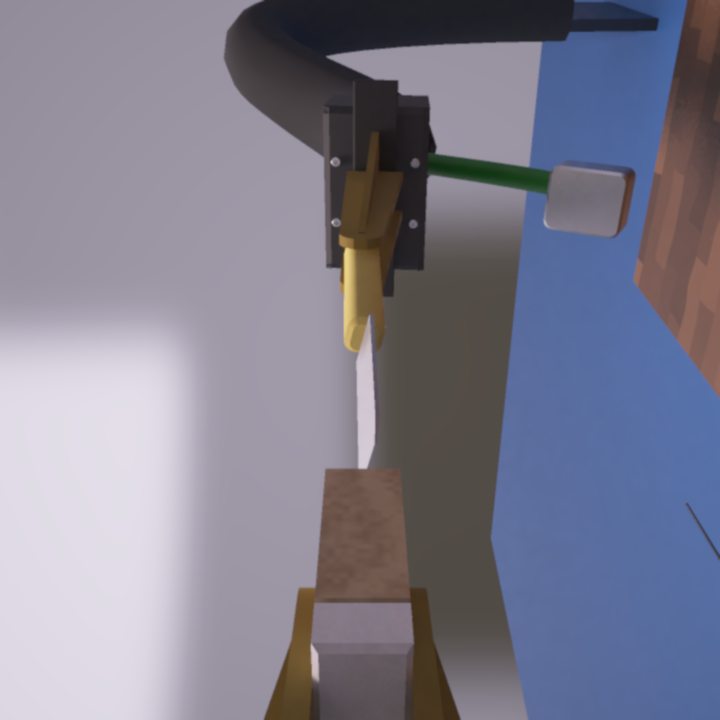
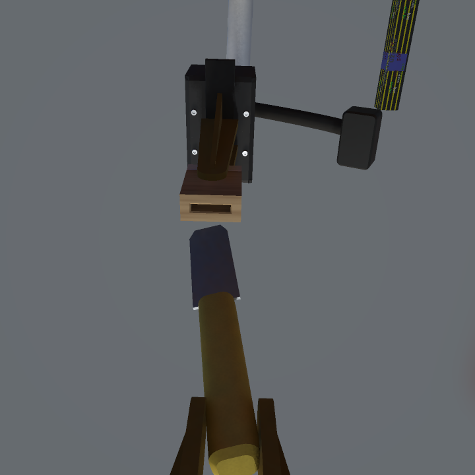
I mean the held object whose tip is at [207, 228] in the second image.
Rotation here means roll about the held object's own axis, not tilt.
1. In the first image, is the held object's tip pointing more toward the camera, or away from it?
Toward
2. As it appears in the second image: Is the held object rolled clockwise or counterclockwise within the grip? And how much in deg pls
Counterclockwise, 13.0 degrees
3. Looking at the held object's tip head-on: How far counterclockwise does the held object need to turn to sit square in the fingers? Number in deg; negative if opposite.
+13.0
